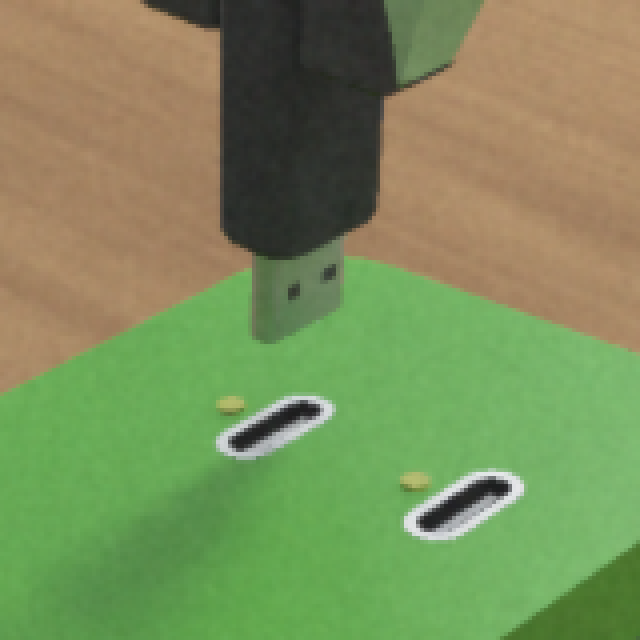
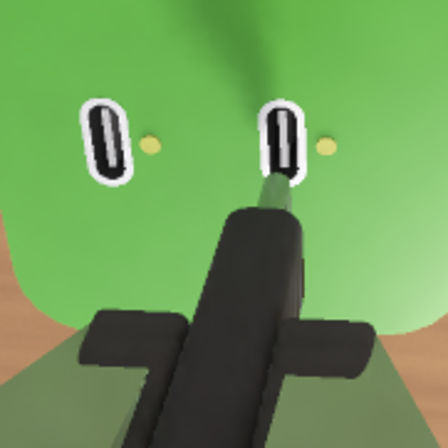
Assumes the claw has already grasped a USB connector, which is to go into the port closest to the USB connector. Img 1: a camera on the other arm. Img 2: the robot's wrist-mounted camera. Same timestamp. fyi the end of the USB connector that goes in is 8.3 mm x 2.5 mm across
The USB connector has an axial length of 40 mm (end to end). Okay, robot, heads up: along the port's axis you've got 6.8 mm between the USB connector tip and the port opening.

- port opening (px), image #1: (275, 426)
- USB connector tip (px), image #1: (296, 321)
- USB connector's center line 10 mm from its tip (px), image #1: (300, 181)
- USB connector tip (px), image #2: (279, 207)
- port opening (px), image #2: (282, 144)
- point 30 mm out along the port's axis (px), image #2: (245, 364)
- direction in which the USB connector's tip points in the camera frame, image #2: [0.05, -0.51, 0.86]
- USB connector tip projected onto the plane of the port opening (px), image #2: (285, 166)
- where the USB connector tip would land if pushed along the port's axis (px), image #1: (298, 411)

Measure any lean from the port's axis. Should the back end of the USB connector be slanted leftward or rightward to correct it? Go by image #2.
It should be slanted rightward.

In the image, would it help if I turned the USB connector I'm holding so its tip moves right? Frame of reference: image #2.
No

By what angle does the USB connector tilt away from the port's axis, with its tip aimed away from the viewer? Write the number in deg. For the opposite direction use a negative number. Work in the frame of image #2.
-1

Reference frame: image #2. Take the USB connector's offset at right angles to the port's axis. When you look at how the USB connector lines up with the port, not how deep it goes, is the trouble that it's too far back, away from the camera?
Yes

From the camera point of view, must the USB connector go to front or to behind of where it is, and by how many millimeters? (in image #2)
To front, 2.6 mm

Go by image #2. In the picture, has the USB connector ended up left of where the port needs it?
No
